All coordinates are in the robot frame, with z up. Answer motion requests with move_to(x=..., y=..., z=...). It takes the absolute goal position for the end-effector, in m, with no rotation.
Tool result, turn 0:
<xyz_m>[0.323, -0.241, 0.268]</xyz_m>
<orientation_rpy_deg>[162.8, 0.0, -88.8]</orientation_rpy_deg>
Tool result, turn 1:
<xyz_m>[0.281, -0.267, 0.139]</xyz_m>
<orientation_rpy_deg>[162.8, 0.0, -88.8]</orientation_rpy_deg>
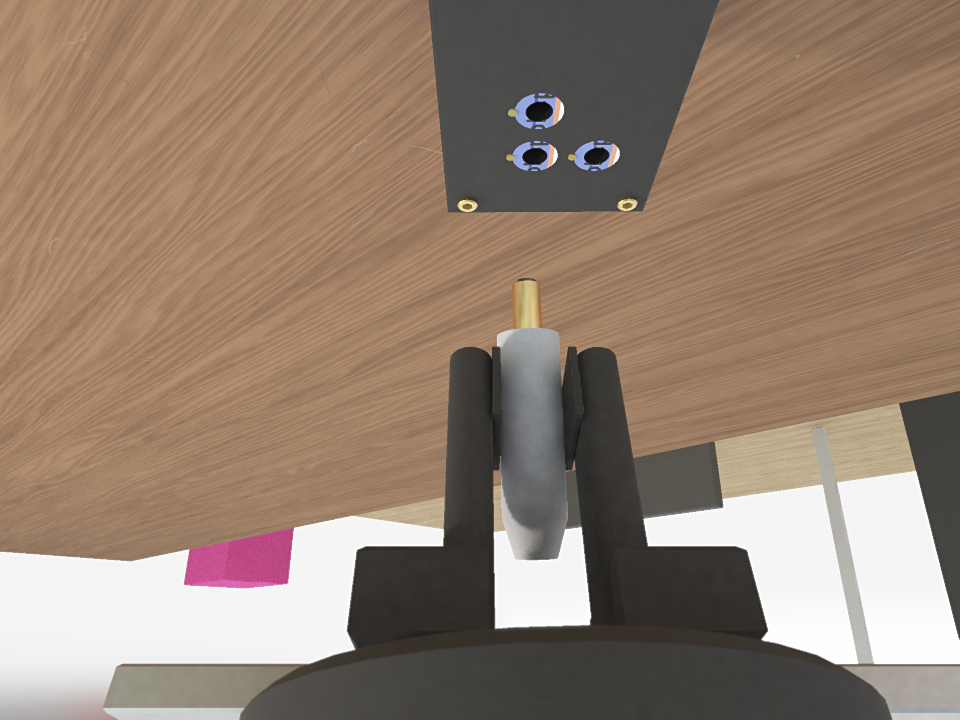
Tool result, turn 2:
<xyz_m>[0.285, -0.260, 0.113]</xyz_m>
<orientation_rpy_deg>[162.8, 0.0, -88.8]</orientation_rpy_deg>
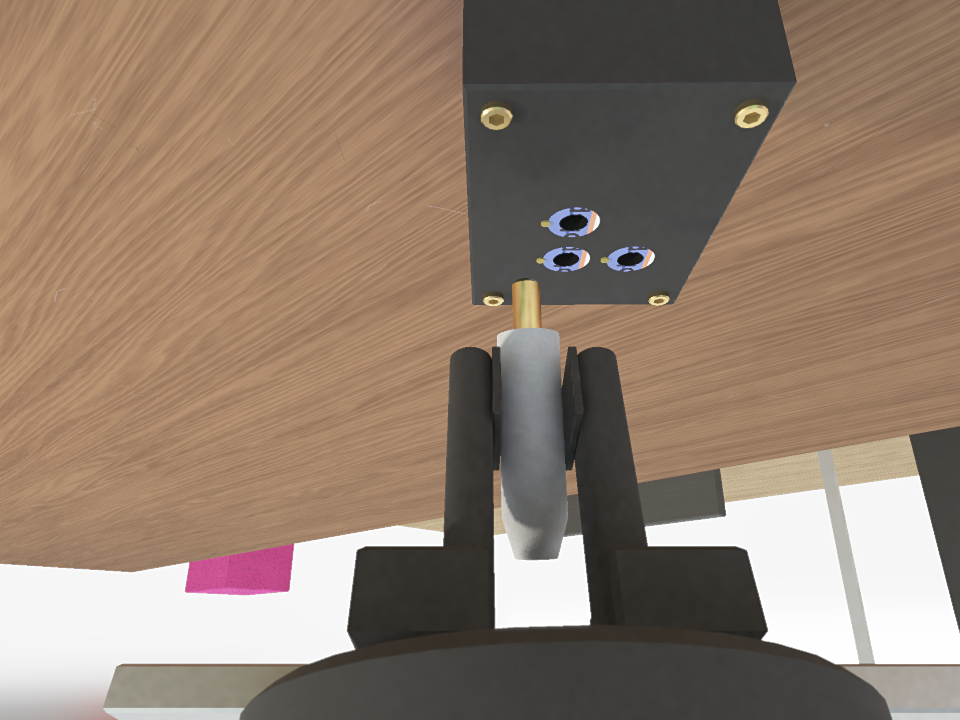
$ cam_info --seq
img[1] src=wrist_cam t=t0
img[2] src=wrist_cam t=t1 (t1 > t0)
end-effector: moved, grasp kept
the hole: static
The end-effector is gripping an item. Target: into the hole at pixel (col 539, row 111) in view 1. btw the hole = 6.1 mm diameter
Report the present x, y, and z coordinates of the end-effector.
[0.285, -0.260, 0.113]
